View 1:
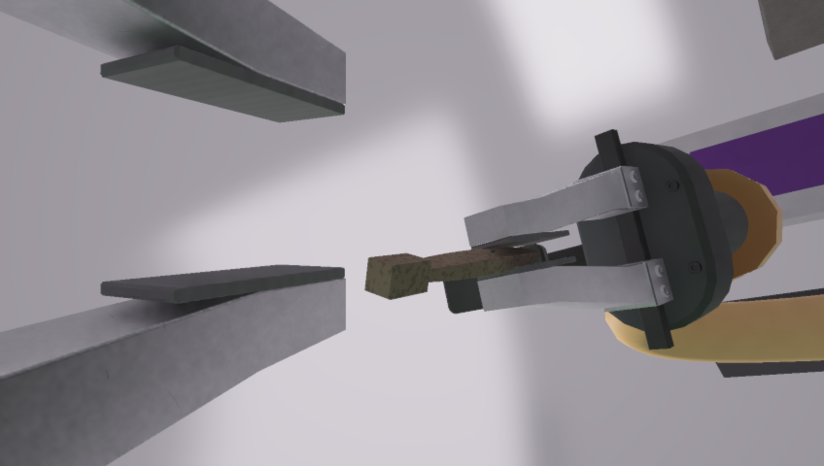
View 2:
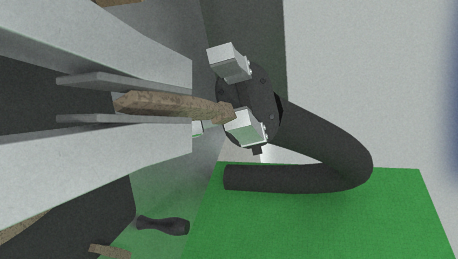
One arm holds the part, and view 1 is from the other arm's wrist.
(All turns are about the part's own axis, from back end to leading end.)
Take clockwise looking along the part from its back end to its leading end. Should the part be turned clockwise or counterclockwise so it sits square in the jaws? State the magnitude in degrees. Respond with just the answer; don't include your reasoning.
24 degrees clockwise
